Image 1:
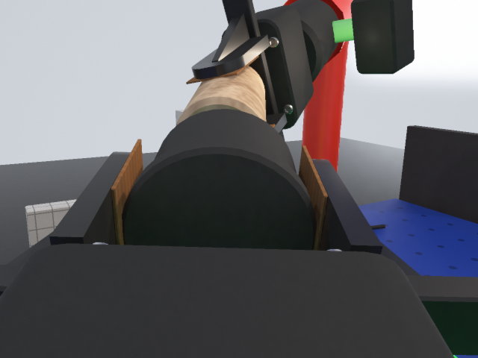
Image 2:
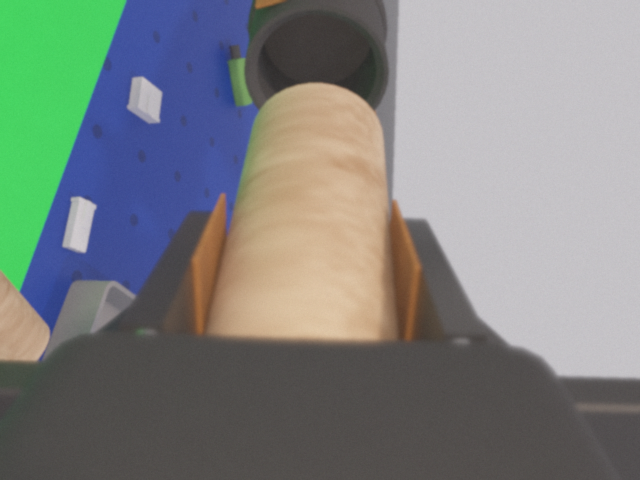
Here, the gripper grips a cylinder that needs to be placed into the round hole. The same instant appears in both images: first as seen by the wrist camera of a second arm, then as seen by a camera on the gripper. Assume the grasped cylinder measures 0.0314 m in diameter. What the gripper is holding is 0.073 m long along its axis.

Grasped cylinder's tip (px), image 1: [219, 144]
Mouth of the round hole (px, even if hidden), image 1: [224, 176]
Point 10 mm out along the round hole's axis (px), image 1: [226, 162]
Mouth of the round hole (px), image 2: [316, 77]
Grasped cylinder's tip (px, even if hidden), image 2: [317, 138]
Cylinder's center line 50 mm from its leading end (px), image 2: [305, 297]
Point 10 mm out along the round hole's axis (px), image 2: [315, 97]
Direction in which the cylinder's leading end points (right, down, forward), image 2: [0.04, -0.69, 0.72]
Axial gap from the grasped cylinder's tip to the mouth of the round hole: 24.3 mm
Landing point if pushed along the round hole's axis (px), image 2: [318, 86]
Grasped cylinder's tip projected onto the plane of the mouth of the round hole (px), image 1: [214, 176]
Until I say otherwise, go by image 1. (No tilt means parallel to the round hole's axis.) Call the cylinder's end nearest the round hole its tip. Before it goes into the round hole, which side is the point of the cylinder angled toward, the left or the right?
It's angled toward the left.
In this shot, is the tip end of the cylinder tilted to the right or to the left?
It's tilted to the left.
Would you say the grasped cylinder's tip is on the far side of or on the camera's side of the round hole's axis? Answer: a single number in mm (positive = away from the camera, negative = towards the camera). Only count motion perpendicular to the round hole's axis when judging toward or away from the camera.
0.4
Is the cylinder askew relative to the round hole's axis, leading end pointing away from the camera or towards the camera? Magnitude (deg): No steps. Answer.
Towards, 1 degree
